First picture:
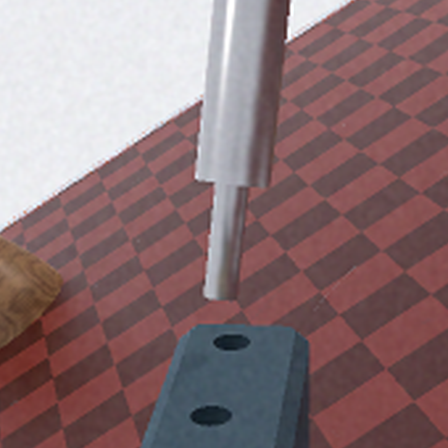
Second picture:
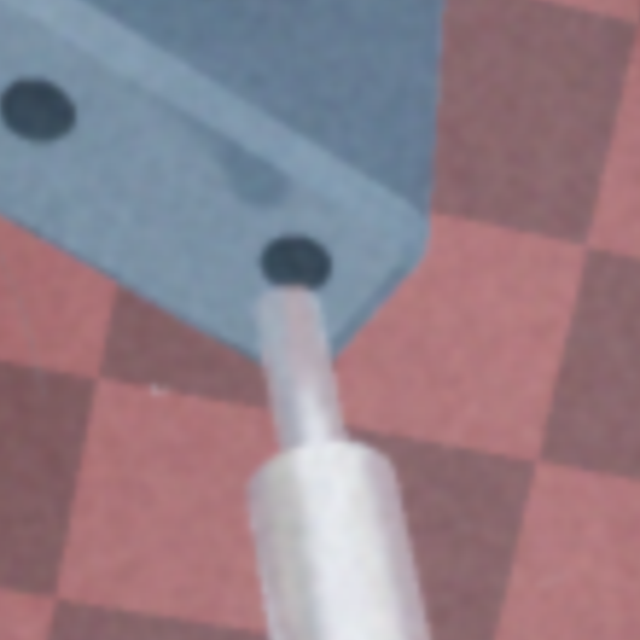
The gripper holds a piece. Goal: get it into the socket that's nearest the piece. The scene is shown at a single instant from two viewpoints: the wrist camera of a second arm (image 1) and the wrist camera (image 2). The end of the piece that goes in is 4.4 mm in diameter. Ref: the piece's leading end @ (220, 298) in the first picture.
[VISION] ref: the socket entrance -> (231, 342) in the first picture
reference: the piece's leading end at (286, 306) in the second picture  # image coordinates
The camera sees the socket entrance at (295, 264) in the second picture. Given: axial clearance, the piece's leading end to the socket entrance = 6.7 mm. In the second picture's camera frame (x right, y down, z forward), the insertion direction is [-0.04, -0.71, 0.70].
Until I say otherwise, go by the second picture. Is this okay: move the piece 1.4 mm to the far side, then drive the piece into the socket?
Not yet. Tilt the piece's rear end 14 degrees left and 14 degrees to the near side, pivoting on its tip. Then make that move, and push it straight in.
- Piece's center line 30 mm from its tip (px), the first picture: (245, 61)
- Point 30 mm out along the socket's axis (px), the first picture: (224, 120)
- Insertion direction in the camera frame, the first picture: [-0.01, 0.87, 0.50]
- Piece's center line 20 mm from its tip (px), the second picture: (334, 555)
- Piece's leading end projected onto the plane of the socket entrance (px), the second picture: (293, 246)
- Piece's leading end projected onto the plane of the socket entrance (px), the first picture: (222, 345)

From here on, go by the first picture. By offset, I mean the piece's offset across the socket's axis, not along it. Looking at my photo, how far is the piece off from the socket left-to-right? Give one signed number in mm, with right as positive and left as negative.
-1.3 mm

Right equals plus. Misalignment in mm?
-1.3 mm
